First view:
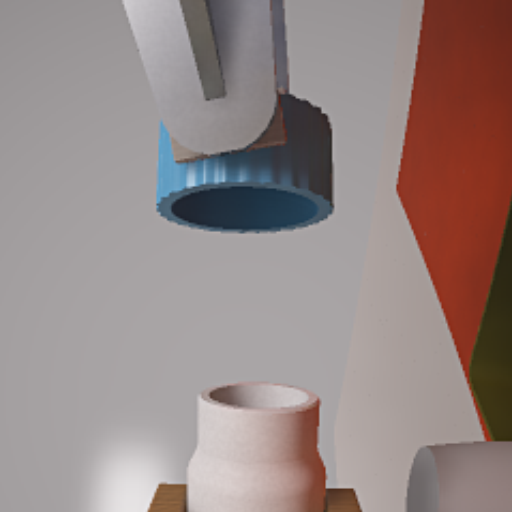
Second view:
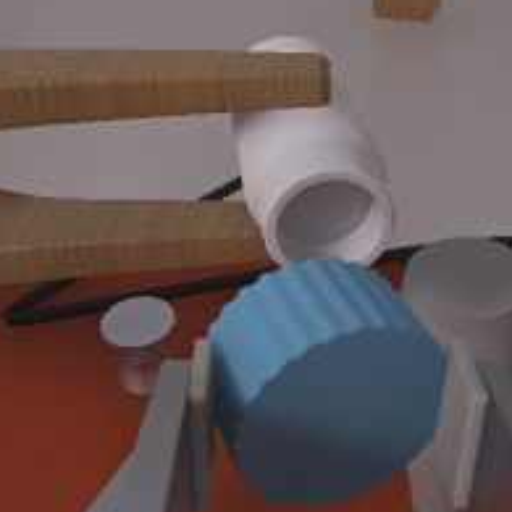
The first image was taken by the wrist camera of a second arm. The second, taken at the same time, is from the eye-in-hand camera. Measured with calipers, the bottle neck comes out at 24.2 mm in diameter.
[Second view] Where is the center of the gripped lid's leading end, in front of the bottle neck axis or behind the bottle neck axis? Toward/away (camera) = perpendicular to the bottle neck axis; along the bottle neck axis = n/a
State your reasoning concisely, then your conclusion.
The second view: leading end at x=303, y=350, bottle neck at x=330, y=228
The first view: leading end at x=244, y=210, bottle neck at x=258, y=395
Let g be the gap along the axis, d the offset away from the second view's camera, and s the offset to the right in the second view
s ≈ -9.2 mm
In the second view it looks 15.4 mm out along the axis: 0.56 g + 0.83 d + 0.05 s = 15.4
In the first view it looks 31.9 mm out along the axis: 0.97 g + 0.04 d + 0.23 s = 31.9
Solving: g = 35.3 mm, d = -4.7 mm
Answer: in front

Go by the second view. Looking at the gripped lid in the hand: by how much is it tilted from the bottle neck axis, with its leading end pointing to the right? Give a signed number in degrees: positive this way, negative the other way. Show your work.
Leading end at x=303, y=350
10 mm back along its center line: x=330, y=394
If it were straight, that would be at x=313, y=399
The difference has a component of 17.4 px to the right
At about 7.56 px/mm, that's 17.4 / 7.56 = 2.3 mm
Its tail end leans asin(2.3 / 10) = 13° that way, so its leading end points to the left
Answer: -13
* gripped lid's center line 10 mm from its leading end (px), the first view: x=245, y=157
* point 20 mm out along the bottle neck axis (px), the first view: x=261, y=293
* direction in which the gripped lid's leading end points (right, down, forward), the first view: [-0.01, 1.00, 0.01]
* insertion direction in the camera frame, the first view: [-0.02, 0.97, 0.24]
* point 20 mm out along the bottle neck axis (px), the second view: x=351, y=294
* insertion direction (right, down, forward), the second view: [-0.10, -0.51, 0.85]
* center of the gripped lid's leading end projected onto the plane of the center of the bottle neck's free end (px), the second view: x=274, y=219
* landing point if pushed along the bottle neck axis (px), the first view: x=240, y=407
